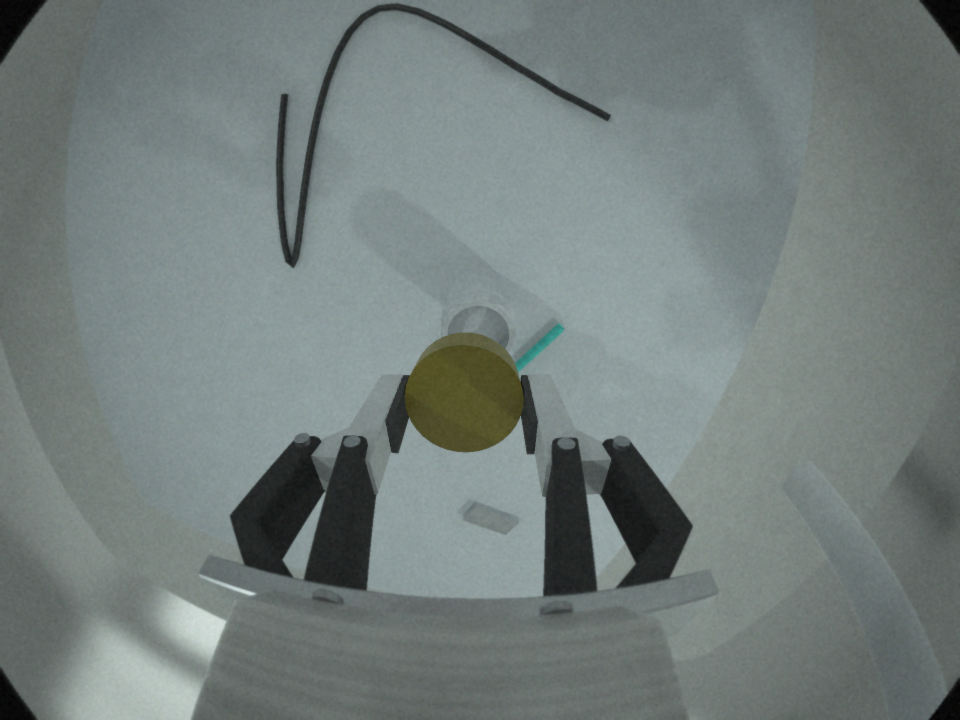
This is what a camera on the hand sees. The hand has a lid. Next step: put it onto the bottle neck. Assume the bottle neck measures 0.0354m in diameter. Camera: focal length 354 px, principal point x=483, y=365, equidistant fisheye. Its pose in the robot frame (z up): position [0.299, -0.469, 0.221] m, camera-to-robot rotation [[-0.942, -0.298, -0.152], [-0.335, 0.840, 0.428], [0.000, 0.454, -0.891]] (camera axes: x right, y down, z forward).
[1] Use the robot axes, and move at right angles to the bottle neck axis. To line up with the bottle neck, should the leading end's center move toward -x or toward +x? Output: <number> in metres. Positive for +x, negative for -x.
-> -0.0028
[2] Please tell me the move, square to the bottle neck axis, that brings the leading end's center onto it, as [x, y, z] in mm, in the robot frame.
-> [-2.8, -4.5, 0.0]
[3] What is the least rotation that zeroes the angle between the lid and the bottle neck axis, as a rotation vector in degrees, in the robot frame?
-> [-7, -2, 0]
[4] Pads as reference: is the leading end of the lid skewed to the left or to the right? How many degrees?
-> 0 degrees
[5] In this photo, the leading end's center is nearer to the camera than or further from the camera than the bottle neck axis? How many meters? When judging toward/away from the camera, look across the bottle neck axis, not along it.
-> 0.0035 m further
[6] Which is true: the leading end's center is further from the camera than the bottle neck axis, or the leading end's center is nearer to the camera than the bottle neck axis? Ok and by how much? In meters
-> 0.0035 m further
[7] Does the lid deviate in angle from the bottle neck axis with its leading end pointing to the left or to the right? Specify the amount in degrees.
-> 0 degrees
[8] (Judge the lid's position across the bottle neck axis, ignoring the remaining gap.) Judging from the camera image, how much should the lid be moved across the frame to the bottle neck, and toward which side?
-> 3.9 mm toward the right
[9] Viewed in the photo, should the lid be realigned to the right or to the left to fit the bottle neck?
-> Right
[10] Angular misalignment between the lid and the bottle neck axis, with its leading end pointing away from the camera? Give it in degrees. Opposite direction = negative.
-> +7
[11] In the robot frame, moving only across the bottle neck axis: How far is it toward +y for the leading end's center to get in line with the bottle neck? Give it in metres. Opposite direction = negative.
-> -0.0045
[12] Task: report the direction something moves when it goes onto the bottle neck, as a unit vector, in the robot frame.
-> [0.00, 0.00, -1.00]
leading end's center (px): x=465, y=383
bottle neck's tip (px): x=478, y=335
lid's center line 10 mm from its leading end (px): x=464, y=394
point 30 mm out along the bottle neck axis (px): x=477, y=364
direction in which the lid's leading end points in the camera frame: [0.00, -0.34, 0.94]
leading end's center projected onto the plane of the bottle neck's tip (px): x=469, y=341
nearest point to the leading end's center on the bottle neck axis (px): x=476, y=376
